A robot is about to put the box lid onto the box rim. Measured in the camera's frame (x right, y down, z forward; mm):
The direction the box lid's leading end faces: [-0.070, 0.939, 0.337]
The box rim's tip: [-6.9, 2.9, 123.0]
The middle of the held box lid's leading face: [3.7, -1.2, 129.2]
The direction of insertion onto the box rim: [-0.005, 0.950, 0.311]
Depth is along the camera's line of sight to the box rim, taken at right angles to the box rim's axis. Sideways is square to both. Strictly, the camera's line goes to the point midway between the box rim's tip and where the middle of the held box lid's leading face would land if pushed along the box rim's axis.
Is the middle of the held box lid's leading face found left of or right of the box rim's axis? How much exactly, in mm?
Right, 11 mm

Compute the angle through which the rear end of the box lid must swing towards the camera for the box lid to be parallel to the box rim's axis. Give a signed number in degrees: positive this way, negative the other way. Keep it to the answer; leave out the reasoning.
-2

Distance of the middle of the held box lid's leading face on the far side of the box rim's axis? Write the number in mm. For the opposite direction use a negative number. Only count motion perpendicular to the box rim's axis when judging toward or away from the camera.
7

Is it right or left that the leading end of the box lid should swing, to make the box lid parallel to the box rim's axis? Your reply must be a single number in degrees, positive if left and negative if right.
-4
